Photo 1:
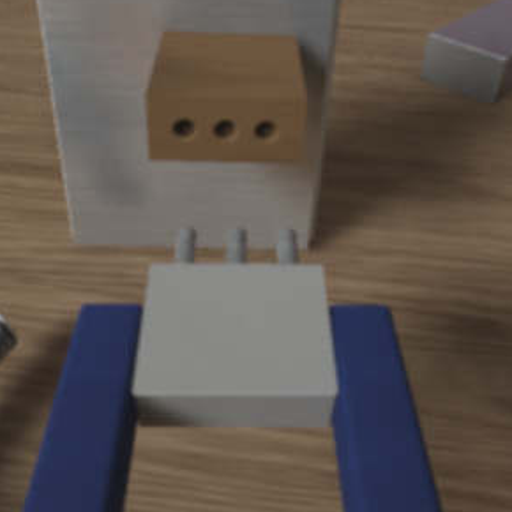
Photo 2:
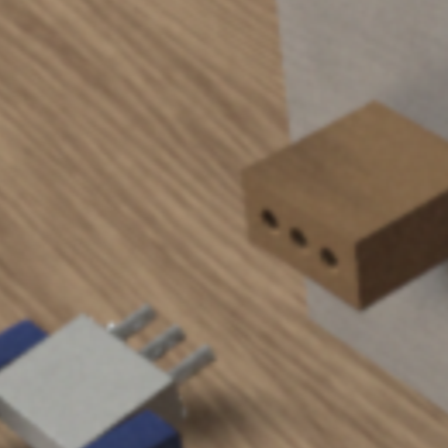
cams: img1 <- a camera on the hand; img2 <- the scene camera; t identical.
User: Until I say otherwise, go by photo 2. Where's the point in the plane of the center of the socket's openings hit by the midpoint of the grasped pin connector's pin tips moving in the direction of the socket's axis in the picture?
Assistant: (309, 258)
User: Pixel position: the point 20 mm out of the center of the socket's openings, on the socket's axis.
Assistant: (206, 292)
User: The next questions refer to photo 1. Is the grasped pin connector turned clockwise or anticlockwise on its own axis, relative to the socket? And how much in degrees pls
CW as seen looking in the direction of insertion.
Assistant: Anticlockwise, 1 degree
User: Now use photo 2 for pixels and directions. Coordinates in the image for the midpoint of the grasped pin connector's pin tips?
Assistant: (180, 331)
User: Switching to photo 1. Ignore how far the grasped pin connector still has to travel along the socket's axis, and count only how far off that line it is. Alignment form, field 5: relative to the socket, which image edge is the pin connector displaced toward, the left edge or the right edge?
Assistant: Right edge
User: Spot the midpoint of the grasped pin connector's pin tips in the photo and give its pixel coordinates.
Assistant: (236, 233)
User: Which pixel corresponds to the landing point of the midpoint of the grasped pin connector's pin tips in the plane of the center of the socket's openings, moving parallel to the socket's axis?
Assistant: (238, 142)
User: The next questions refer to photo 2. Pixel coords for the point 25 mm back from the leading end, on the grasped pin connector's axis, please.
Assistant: (58, 420)
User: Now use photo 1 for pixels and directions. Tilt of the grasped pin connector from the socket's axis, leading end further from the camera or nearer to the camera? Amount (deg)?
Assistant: Nearer, 8 degrees
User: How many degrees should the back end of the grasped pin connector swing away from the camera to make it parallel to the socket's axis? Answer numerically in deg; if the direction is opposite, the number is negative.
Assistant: -8
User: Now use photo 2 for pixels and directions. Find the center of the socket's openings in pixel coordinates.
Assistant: (299, 240)
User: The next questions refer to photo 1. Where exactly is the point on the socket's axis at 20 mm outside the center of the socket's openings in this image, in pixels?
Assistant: (223, 192)
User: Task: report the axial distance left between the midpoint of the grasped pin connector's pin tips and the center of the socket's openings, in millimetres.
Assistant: 28 mm
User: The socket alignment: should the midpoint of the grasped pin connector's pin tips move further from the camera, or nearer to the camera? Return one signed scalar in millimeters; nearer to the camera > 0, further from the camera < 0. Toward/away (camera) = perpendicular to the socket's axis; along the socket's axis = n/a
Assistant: 3
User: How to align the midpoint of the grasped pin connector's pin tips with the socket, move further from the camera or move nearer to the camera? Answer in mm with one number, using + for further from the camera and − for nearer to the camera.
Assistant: -3
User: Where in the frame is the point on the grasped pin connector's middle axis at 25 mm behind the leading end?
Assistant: (235, 378)
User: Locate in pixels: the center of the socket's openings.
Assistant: (225, 130)
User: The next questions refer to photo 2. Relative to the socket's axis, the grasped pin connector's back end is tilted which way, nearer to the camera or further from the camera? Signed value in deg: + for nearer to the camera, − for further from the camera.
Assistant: -5
